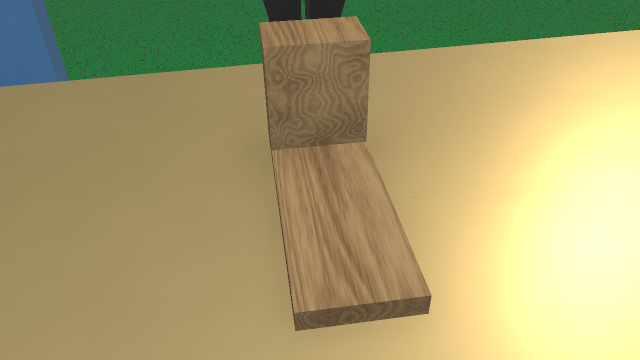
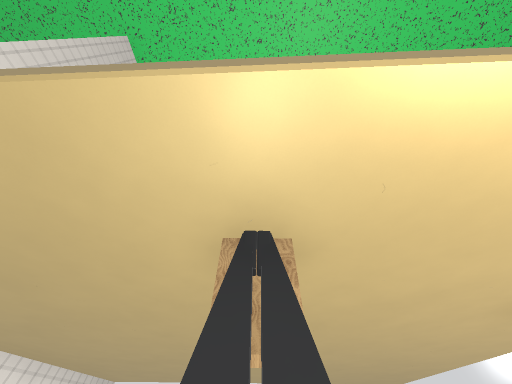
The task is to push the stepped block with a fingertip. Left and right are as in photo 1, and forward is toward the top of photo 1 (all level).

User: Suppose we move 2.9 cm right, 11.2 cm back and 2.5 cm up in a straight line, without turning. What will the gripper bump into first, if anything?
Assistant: The stepped block
